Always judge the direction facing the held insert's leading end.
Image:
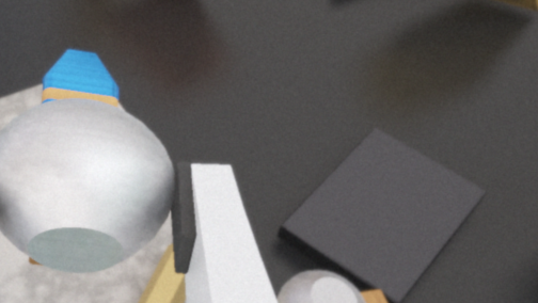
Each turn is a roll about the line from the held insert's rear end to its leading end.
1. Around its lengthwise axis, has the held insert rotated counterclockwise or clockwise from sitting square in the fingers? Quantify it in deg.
9.9° counterclockwise
